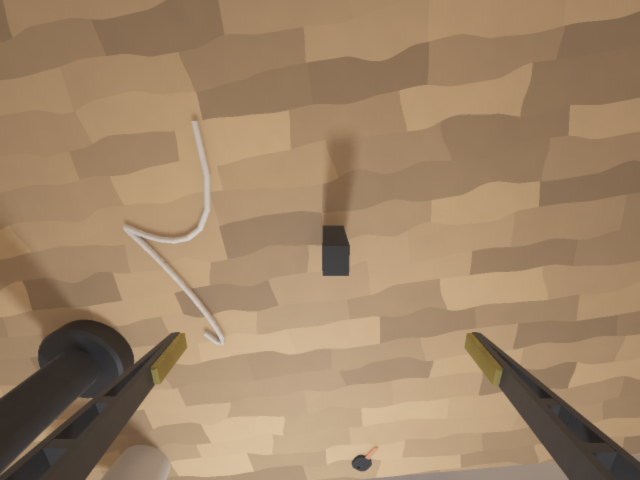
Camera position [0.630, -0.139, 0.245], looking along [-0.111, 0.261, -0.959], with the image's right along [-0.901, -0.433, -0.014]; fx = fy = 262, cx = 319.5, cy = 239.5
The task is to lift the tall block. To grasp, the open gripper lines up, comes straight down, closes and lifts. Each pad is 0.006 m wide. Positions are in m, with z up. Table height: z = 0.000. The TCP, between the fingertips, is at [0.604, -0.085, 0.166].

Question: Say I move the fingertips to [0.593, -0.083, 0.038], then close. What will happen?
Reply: It's held firmly, and lifts cleanly.

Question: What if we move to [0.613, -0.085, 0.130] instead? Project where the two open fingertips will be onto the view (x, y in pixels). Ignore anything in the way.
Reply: [206, 284] and [409, 284]

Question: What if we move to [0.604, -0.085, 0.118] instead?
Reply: [232, 280] and [417, 280]

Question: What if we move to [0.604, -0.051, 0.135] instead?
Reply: [196, 349] and [391, 350]

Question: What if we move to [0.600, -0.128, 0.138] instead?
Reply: [259, 221] and [497, 219]

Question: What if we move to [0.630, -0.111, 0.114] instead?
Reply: [205, 214] and [398, 212]

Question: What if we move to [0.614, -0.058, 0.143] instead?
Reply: [173, 342] and [385, 342]

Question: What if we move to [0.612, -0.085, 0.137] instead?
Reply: [200, 291] and [415, 291]

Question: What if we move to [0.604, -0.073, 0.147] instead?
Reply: [200, 332] and [424, 332]
